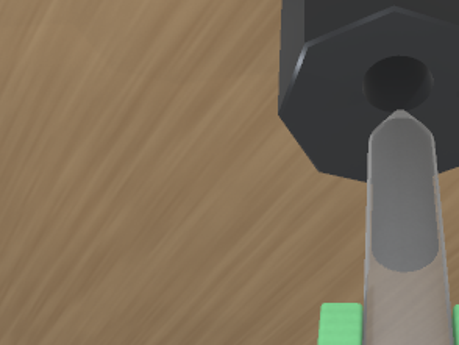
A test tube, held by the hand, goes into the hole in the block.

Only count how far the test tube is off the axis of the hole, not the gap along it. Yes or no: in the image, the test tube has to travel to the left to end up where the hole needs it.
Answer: No
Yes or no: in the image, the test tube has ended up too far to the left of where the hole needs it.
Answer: Yes
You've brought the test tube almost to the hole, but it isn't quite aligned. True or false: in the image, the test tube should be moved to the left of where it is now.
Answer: False
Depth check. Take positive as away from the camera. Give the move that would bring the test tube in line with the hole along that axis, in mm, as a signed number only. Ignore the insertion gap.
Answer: -4
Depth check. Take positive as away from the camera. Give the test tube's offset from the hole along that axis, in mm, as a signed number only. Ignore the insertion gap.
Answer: +4
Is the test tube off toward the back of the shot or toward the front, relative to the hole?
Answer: Toward the back
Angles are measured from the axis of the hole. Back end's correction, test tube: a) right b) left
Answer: a
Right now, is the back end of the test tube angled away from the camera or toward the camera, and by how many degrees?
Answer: Toward the camera, 10 degrees
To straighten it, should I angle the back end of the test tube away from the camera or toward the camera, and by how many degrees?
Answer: Away from the camera, 10 degrees
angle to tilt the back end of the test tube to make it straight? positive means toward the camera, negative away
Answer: -10°
